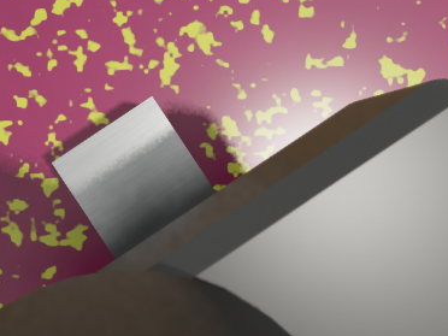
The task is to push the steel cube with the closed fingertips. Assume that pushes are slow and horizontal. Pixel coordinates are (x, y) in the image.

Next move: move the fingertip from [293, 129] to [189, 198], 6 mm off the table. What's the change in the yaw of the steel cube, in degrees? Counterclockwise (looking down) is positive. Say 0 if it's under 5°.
-33

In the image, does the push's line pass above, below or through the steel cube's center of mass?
Below it

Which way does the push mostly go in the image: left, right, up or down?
left
